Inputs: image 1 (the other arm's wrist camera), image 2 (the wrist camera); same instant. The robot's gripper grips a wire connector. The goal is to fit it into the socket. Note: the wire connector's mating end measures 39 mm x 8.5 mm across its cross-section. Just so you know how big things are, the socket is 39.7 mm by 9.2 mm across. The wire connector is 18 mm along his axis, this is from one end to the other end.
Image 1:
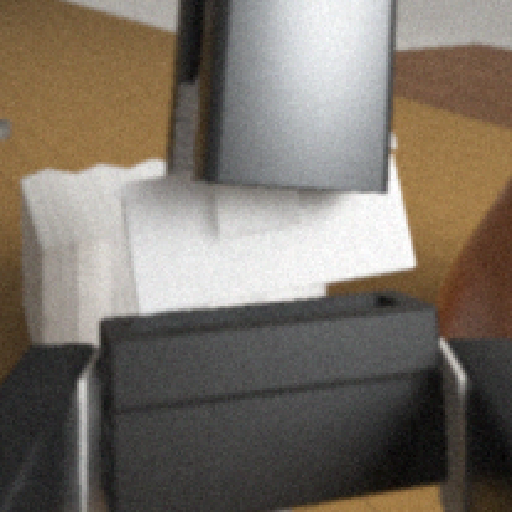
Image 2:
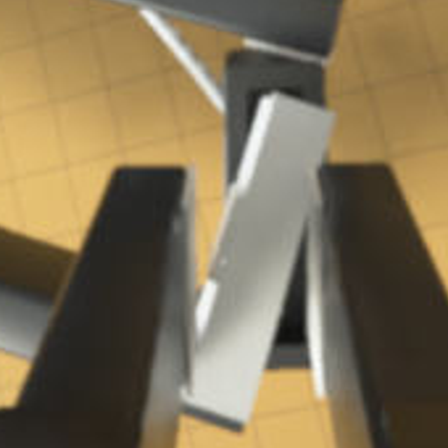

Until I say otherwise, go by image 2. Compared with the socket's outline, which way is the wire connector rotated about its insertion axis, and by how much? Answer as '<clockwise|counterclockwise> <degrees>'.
clockwise 19
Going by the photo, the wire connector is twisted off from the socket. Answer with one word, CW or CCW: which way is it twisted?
CW
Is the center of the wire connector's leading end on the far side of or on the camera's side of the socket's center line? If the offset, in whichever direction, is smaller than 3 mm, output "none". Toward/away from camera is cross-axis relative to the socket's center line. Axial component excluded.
none
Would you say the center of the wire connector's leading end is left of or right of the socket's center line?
Left
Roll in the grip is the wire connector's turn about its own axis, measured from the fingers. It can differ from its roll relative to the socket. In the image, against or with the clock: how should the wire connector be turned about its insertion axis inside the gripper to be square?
against the clock
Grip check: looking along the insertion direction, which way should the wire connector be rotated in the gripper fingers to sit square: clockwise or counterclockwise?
Counterclockwise
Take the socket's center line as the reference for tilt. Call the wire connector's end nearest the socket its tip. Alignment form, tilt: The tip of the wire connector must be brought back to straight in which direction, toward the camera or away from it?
The tip must be brought back 6° toward the camera.
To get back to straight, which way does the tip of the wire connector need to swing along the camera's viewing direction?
Toward the camera
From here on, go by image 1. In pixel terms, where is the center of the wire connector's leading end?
(276, 288)
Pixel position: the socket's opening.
(266, 311)
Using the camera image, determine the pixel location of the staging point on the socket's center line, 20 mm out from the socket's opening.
(259, 172)
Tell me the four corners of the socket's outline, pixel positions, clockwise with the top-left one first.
(126, 319), (381, 294), (405, 304), (132, 331)
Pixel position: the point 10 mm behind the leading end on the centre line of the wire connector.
(263, 217)
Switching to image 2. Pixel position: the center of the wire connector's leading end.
(252, 226)
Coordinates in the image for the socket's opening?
(276, 214)
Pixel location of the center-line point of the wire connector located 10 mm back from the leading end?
(257, 239)
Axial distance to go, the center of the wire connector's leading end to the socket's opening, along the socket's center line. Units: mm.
3.8 mm
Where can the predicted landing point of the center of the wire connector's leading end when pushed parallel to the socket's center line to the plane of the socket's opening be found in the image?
(252, 219)
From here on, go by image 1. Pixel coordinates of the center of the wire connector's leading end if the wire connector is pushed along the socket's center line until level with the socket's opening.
(278, 316)
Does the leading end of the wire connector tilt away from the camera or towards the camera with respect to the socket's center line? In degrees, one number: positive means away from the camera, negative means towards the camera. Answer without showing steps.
-2
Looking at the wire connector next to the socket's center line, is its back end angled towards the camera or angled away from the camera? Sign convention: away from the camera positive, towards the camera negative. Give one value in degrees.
+2
